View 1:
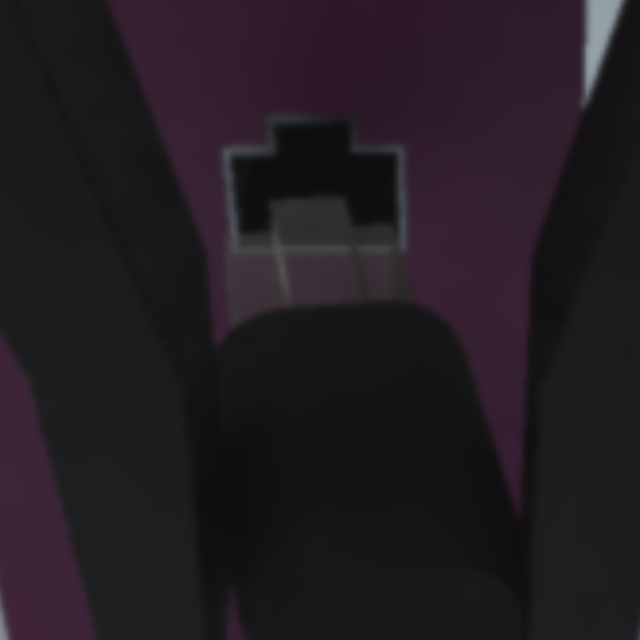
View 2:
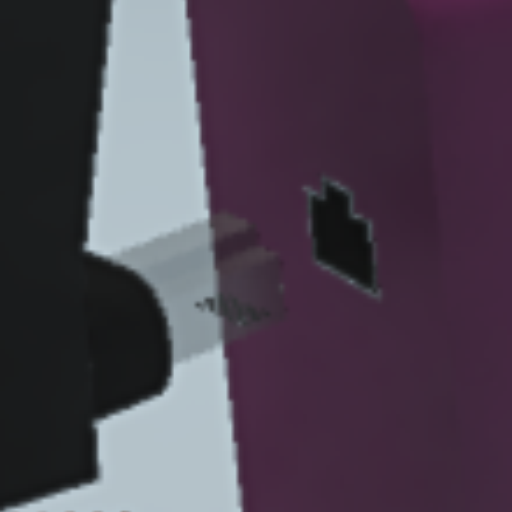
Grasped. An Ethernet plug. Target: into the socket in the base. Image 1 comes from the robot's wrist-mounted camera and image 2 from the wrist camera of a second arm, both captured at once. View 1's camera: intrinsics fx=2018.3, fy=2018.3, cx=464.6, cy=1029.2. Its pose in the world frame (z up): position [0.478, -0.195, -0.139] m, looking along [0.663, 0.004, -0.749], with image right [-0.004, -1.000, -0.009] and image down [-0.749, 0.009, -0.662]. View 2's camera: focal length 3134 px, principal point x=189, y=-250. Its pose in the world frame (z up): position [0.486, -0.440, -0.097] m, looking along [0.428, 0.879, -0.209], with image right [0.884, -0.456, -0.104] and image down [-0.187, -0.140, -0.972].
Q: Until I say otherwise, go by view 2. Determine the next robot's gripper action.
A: Swing the Ethernet plug's back end 5° toward the top of the picture and 8° to the far side, pivoting on its tip. Then slide it straight in.
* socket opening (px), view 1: x=316, y=200
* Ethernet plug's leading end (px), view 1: x=309, y=273
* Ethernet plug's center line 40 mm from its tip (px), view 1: x=392, y=628
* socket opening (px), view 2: x=342, y=242
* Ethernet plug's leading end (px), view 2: x=247, y=270
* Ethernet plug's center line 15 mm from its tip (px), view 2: x=121, y=320
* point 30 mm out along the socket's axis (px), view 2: x=66, y=323
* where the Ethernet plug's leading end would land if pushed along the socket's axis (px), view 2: x=342, y=242
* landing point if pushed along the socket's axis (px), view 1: x=316, y=200
